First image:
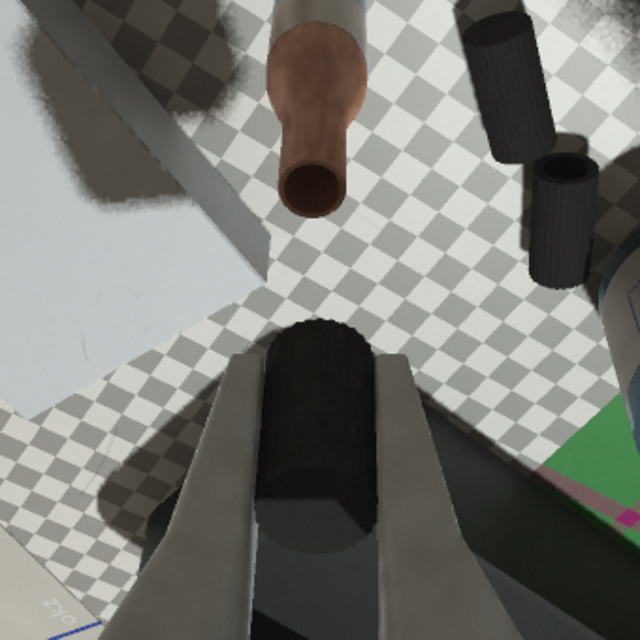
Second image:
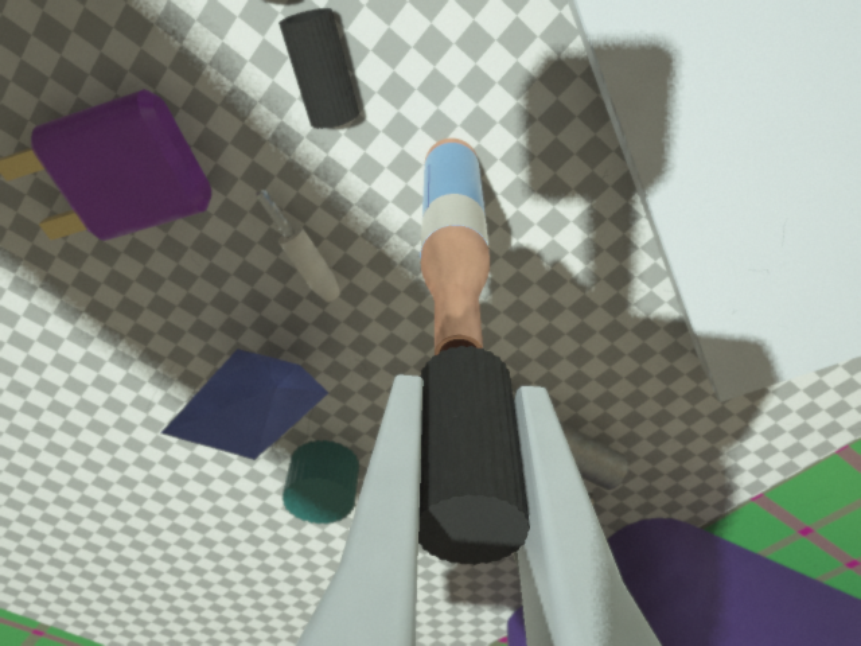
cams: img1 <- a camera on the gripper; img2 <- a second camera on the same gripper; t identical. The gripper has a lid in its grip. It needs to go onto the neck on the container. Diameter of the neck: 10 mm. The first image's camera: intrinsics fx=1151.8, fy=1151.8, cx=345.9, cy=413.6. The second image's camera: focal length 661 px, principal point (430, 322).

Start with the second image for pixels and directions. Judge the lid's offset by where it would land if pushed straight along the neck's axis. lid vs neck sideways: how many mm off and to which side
0.9 mm, right
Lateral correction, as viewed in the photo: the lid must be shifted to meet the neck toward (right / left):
Left
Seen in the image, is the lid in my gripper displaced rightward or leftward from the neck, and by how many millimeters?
Rightward, 0.9 mm
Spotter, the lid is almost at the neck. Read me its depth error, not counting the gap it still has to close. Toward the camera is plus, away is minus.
+13.5 mm
